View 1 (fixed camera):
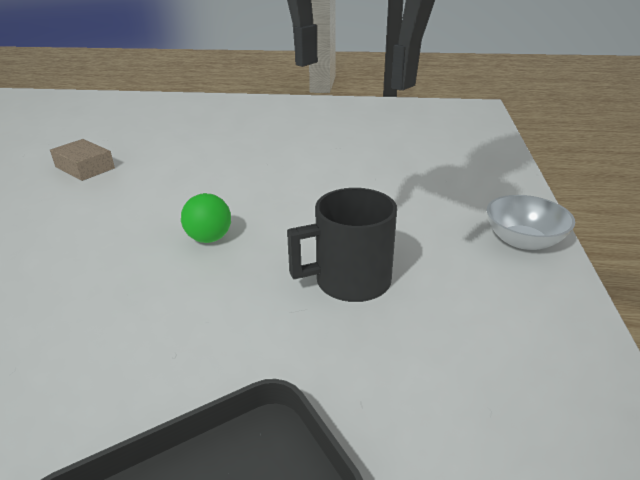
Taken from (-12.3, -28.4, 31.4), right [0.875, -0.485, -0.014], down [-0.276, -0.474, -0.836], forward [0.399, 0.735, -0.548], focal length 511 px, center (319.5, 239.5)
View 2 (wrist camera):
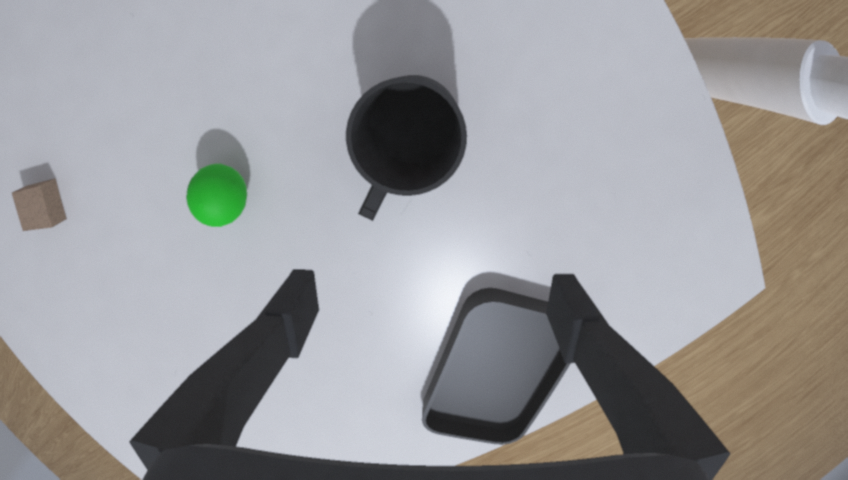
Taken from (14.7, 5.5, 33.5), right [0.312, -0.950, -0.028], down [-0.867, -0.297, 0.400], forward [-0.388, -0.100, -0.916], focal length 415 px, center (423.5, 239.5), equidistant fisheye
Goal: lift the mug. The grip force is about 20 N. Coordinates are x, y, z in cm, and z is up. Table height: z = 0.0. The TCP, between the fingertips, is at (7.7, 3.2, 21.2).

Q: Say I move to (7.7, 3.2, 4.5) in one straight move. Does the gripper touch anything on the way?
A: Yes.

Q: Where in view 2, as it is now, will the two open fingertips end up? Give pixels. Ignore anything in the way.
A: (378, 172) and (491, 174)

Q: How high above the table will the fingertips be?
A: 4.5 cm

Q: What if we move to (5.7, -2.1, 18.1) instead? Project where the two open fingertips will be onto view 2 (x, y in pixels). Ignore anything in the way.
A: (439, 325) and (609, 323)

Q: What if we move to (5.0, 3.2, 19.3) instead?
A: (316, 320) and (510, 324)

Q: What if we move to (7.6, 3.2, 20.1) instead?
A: (324, 279) and (542, 283)

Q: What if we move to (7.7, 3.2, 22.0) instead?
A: (311, 303) and (554, 307)

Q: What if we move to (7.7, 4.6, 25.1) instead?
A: (237, 345) and (536, 357)

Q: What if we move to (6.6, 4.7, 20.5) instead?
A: (280, 291) and (496, 297)

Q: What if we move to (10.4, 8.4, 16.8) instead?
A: (247, 152) and (435, 148)

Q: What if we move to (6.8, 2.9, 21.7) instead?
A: (316, 321) and (547, 325)
